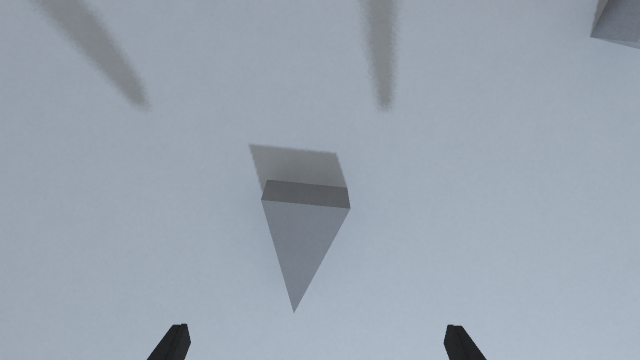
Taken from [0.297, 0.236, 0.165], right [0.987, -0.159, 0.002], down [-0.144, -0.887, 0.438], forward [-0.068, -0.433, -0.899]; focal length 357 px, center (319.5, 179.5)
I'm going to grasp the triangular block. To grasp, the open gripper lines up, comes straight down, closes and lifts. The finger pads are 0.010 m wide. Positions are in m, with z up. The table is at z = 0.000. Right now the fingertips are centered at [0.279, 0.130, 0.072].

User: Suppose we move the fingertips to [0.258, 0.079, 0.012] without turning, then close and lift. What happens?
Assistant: The fingers miss it, and close on air.
